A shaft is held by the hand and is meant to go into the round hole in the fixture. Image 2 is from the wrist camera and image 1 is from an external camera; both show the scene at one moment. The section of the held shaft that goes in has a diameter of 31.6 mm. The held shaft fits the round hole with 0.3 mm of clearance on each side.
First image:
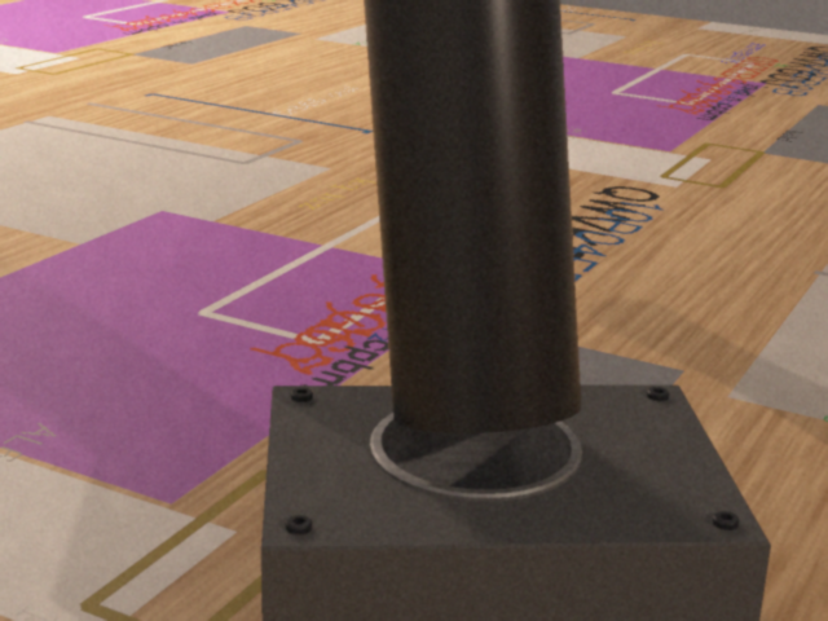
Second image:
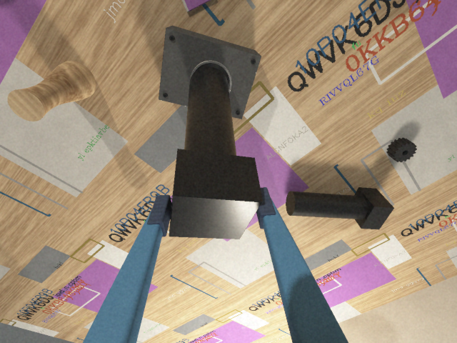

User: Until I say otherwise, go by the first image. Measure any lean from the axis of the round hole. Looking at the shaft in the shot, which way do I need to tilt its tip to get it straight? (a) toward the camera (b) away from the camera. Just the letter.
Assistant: b
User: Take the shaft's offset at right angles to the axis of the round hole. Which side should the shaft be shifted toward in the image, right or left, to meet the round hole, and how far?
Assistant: Left, 1.6 mm
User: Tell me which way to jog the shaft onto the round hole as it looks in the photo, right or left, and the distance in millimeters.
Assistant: Left, 1.6 millimeters
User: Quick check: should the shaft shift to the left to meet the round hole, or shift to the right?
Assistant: It should shift to the left.
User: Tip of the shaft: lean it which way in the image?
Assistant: Left
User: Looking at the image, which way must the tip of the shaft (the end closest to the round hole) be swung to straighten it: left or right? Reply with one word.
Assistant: left
